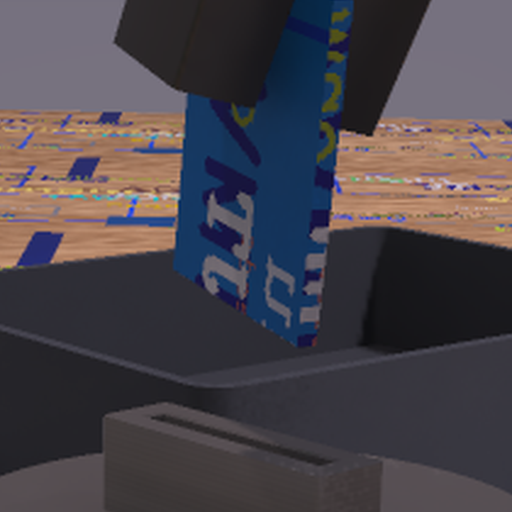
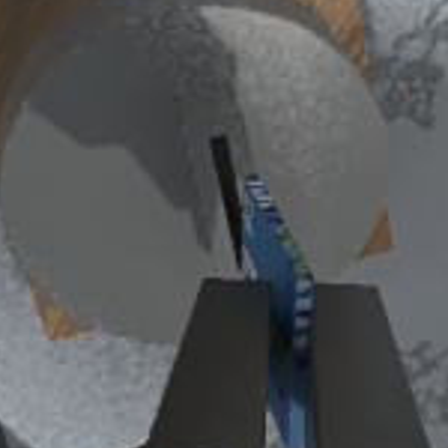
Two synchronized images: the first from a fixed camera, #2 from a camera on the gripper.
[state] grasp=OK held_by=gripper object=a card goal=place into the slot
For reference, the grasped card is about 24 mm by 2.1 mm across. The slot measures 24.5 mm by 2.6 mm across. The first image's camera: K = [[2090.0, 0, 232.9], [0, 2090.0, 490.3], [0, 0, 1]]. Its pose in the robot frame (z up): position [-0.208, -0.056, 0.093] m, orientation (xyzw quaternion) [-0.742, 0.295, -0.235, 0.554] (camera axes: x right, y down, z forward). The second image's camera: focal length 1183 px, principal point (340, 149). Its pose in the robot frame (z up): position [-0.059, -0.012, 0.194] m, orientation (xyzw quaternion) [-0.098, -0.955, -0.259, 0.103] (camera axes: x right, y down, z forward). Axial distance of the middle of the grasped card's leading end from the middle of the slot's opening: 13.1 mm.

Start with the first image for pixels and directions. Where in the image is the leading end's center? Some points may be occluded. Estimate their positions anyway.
(241, 306)
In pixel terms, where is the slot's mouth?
(238, 437)
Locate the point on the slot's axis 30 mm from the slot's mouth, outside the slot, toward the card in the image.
(245, 131)
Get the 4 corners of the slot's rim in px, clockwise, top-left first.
(145, 416), (164, 412), (338, 460), (319, 465)
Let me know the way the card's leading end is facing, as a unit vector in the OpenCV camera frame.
[-0.09, 0.92, 0.39]
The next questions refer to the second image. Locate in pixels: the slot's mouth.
(232, 205)
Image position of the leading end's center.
(247, 252)
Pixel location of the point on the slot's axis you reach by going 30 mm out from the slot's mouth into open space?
(271, 322)
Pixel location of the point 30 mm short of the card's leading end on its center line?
(296, 357)
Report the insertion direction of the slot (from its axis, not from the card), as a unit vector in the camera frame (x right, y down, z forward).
[-0.25, -0.47, 0.84]
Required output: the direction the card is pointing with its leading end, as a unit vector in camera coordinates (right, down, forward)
[-0.26, -0.35, 0.90]
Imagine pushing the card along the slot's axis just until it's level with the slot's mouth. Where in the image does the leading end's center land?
(232, 205)
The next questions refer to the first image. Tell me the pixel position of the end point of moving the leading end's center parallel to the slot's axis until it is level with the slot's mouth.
(238, 437)
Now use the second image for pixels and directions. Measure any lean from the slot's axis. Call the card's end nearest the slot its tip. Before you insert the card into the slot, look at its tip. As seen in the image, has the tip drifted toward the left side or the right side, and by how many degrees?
The left side, 2.9 degrees
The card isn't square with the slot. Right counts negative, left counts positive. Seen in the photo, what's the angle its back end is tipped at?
-2.9°
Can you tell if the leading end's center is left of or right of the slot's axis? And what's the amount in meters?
0.0000 m
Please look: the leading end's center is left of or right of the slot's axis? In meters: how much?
0.0000 m
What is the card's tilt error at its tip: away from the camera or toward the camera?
The tip is off by 7.6° away from the camera.
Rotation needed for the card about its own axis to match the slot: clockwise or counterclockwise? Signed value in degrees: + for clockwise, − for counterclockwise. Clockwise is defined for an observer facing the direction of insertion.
-13.8
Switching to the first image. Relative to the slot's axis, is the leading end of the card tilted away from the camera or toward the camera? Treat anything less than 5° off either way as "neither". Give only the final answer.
away
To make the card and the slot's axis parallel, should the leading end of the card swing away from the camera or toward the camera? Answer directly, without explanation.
toward
